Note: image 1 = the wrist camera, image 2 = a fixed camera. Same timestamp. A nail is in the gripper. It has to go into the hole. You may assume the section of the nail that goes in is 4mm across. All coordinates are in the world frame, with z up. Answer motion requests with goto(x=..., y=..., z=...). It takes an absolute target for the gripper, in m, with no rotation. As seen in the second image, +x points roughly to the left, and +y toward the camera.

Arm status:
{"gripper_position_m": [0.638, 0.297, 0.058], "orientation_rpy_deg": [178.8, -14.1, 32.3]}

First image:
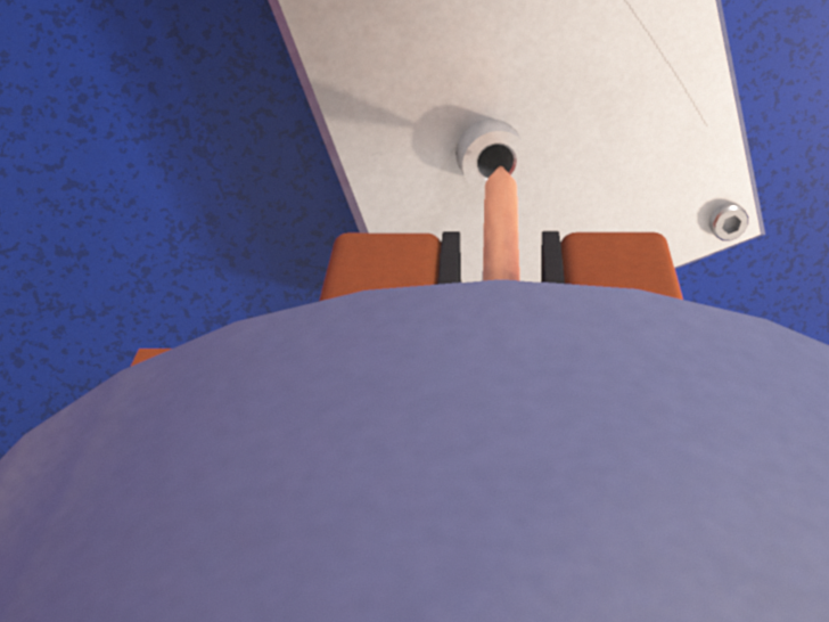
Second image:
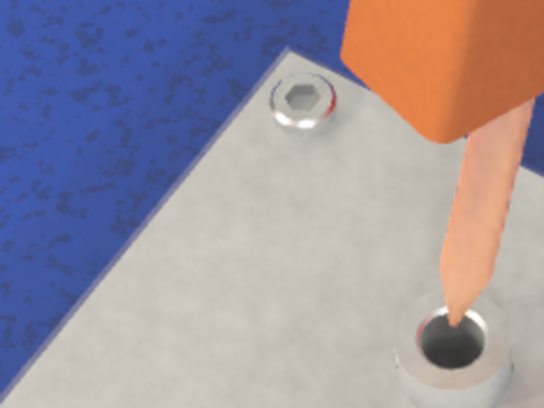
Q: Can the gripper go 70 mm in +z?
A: goto(x=0.638, y=0.297, z=0.128)

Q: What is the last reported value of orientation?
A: [178.8, -14.1, 32.3]

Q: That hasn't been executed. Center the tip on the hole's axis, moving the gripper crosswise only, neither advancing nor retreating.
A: goto(x=0.638, y=0.297, z=0.058)
